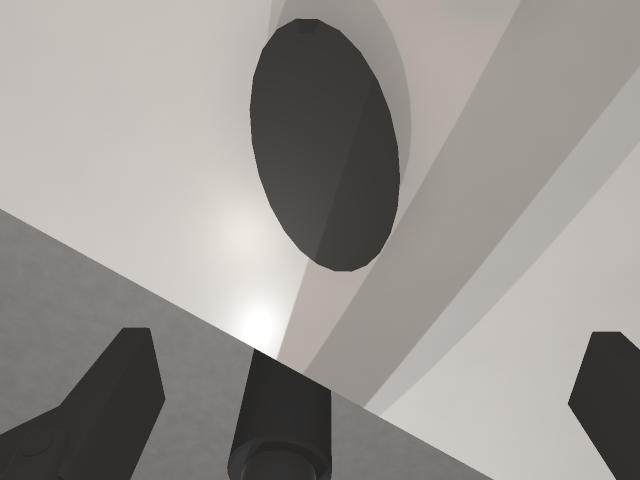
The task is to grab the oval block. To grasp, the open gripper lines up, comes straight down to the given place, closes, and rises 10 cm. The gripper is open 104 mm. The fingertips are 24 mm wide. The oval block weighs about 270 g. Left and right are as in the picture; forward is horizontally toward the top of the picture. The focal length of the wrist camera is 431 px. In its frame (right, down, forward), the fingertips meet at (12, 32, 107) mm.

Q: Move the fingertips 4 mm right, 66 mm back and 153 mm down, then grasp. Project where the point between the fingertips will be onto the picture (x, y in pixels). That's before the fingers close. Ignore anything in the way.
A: (348, 277)

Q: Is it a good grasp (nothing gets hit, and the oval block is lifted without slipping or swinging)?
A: No.
